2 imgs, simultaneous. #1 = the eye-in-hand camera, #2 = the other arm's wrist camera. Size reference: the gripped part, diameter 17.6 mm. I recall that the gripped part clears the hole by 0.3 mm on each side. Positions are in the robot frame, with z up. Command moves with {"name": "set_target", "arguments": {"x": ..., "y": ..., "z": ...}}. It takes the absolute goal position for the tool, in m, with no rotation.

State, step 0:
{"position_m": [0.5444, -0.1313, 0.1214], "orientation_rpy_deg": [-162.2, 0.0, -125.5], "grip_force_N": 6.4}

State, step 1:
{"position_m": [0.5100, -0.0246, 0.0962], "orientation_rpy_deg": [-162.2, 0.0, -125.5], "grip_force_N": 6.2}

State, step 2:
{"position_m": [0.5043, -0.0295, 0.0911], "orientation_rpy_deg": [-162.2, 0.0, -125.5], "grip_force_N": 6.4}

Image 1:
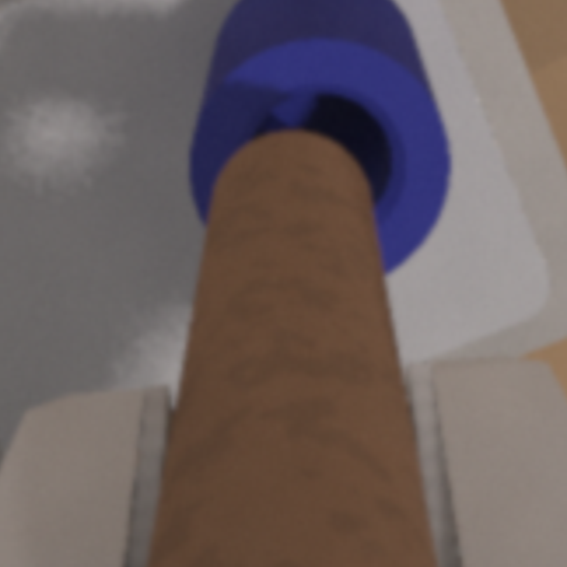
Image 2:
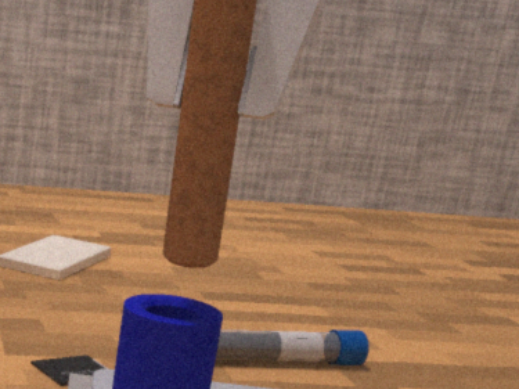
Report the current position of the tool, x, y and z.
[0.5043, -0.0295, 0.0911]
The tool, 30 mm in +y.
{"name": "set_target", "arguments": {"x": 0.5043, "y": 0.0005, "z": 0.0911}}
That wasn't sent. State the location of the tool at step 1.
[0.5100, -0.0246, 0.0962]
